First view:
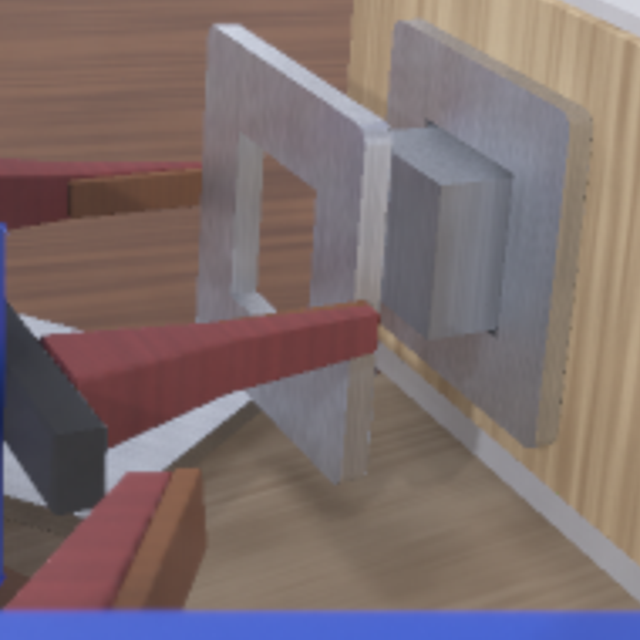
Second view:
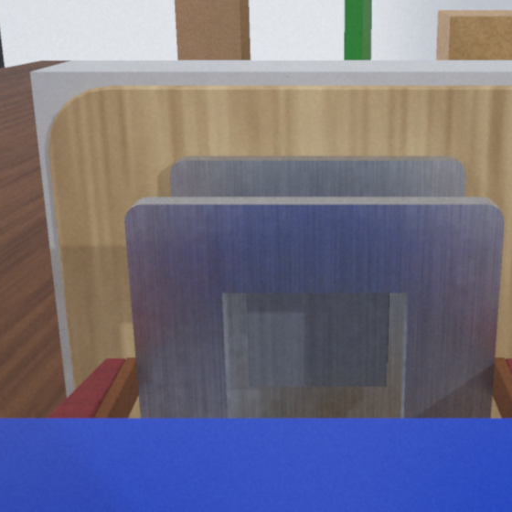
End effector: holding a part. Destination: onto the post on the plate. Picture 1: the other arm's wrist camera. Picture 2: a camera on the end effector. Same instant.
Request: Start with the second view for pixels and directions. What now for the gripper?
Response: It's lined up and straight, so slide it straight on.
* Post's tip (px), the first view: [395, 234]
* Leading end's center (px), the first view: [297, 242]
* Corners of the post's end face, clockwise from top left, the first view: [364, 132], [441, 185], [427, 340], [353, 278]
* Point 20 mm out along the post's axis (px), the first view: [269, 250]
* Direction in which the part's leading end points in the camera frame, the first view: [0.84, -0.09, 0.54]
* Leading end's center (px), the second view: [315, 363]
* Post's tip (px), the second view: [317, 323]
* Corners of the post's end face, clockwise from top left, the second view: [244, 257], [389, 257], [386, 386], [249, 386]
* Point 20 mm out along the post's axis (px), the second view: [315, 380]
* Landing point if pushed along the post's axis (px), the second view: [317, 320]
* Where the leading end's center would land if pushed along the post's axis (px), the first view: [395, 230]
